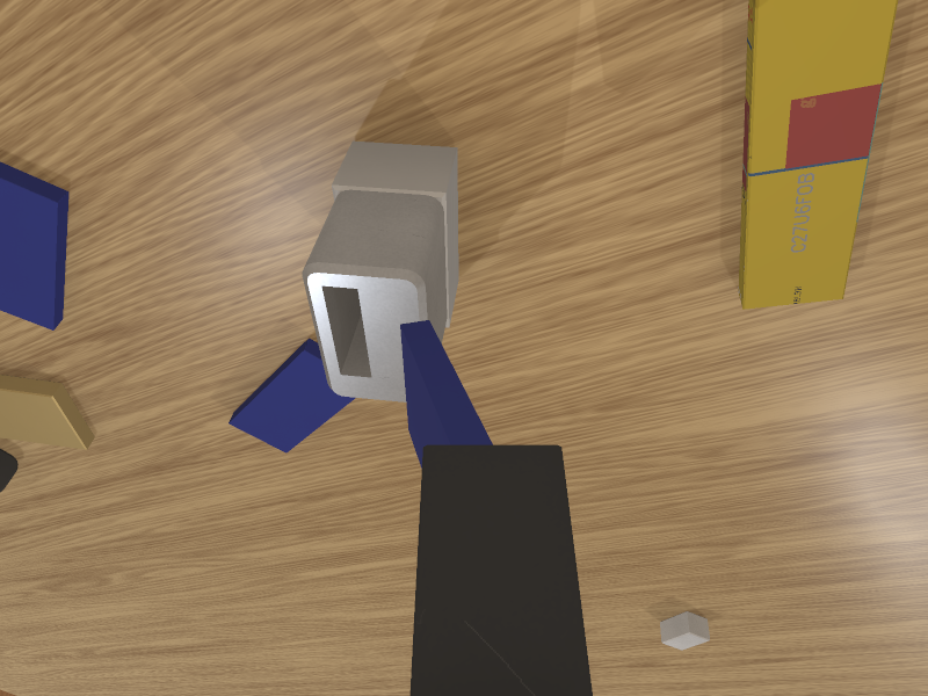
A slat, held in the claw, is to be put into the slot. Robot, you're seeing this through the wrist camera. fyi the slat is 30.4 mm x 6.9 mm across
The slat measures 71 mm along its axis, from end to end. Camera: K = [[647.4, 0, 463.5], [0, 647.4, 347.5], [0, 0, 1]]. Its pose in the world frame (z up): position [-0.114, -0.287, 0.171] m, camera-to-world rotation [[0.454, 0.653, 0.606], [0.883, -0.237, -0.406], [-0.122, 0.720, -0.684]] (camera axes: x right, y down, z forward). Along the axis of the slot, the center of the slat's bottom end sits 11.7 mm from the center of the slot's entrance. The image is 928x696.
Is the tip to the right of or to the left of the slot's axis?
Right
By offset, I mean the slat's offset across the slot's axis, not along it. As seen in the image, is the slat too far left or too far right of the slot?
Too far right
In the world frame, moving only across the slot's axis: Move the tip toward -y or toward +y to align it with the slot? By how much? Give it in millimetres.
17.8 mm -y
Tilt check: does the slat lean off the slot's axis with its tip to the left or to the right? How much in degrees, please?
17° left
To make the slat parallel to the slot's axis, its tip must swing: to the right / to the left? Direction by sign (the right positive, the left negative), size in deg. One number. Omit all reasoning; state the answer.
17
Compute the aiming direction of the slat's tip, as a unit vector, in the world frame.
[0.08, -0.47, -0.88]
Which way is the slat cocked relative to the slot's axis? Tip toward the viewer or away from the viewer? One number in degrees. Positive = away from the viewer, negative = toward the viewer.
23
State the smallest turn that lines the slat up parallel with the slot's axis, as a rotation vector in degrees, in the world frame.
[28, 4, 0]
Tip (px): (418, 377)
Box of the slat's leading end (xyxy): [399, 319, 434, 430]
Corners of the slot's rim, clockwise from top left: (321, 285), (357, 288), (371, 377), (340, 374)
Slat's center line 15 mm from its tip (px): (432, 411)
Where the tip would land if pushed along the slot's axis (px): (426, 342)
